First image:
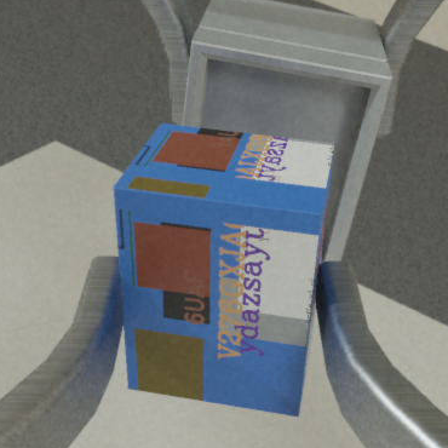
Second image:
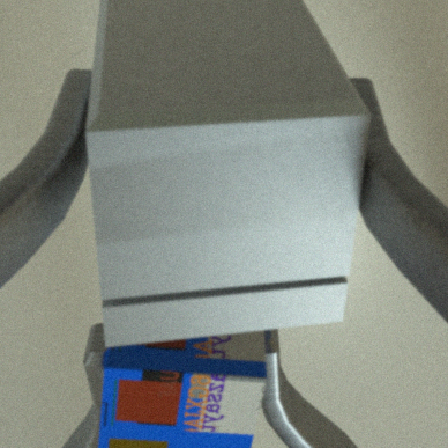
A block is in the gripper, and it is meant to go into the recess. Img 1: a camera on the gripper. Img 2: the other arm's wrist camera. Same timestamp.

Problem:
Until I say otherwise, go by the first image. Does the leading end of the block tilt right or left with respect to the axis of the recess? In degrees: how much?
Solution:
Right, 7°

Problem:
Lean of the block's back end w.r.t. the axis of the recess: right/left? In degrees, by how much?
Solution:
Left, 7°

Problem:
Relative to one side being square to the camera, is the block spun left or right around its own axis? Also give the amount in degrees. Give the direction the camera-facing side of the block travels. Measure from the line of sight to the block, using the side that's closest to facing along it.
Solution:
Left, 15°

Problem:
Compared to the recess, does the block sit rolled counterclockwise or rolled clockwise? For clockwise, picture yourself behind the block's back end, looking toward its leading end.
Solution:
Counterclockwise

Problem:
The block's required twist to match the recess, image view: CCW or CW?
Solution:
CW

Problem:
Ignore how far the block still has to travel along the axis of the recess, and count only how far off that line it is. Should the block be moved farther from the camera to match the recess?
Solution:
No

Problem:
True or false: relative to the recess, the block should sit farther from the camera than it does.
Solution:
False
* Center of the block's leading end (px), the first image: [242, 231]
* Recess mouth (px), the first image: [270, 172]
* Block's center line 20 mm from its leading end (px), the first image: [219, 294]
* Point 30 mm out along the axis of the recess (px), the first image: [262, 252]
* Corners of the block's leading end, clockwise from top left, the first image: [161, 122], [334, 142], [313, 326], [167, 305]
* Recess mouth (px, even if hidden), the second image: [211, 230]
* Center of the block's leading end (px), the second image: [191, 287]
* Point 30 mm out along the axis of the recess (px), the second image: [210, 335]
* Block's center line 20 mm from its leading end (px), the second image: [181, 351]
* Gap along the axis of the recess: 19.0 mm
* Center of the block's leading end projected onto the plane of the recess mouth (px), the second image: [190, 219]
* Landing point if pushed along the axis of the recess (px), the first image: [249, 184]
